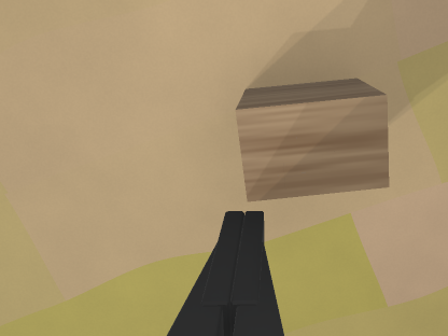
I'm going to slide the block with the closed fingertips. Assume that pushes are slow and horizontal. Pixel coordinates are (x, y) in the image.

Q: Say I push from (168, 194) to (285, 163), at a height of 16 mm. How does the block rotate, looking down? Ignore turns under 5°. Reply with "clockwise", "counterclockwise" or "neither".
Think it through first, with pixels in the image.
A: In the image, it goes mostly right.
The center of mass is at (309, 132).
The push's line passes below the center of mass.
Pushing right, below the center of mass, turns it counterclockwise.
Answer: counterclockwise
